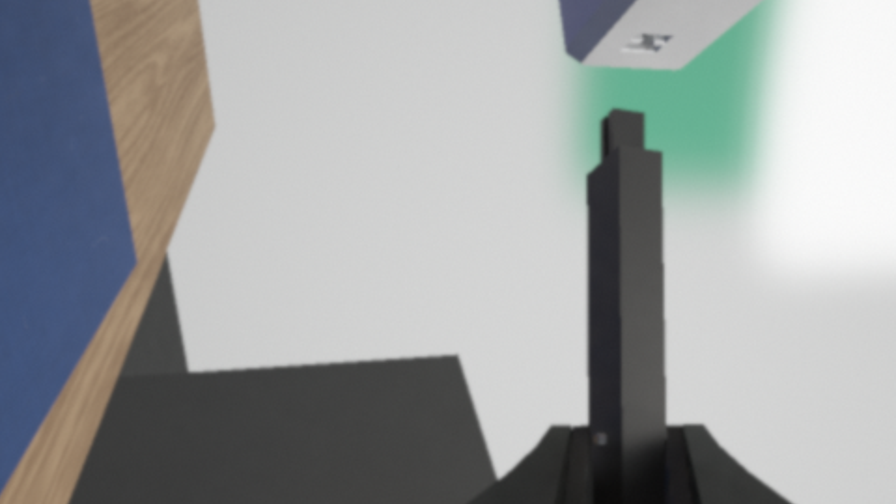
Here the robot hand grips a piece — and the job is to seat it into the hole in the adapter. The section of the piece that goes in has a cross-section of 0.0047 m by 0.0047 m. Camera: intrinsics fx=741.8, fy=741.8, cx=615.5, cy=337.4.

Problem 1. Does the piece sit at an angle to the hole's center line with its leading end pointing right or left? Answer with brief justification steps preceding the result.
Leading end at (622, 116)
50 mm back along its center line: (626, 488)
If it were straight, that would be at (670, 480)
The difference has a component of 43.4 px left
At about 7.56 px/mm, that's 43.4 / 7.56 = 5.7 mm
Its back end leans asin(5.7 / 50) = 7° that way, so its leading end points right
Final answer: right
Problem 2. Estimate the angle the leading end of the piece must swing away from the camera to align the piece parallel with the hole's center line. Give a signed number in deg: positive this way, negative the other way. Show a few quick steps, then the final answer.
If it were straight, the piece would be seen about 72° from end-on
It's seen about 67° from end-on
Its back end leans 72 - 67 = 5° towards the camera, so its leading end points away from the camera
Final answer: -5
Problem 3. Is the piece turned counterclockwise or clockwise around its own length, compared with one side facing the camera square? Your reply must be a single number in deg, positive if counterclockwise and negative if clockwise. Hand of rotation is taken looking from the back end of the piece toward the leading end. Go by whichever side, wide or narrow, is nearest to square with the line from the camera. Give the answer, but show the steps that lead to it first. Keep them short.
Across its leading end, its midline runs from (606, 113) to (637, 118)
Square to the camera, that would run from (604, 116) to (639, 116)
So it's rolled about 23° clockwise
Final answer: -23
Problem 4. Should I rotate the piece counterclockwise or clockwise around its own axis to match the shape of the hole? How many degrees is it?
2 degrees clockwise
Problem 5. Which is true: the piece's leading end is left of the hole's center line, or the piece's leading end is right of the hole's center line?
left
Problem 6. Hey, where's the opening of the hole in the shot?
(646, 43)
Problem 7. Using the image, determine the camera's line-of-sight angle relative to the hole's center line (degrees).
67
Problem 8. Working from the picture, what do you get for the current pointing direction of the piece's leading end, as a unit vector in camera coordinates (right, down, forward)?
[-0.01, -0.99, 0.11]
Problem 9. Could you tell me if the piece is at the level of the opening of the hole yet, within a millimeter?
no
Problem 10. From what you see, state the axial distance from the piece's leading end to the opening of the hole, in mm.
9.5
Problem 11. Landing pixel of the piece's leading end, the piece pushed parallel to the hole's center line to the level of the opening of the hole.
(613, 48)
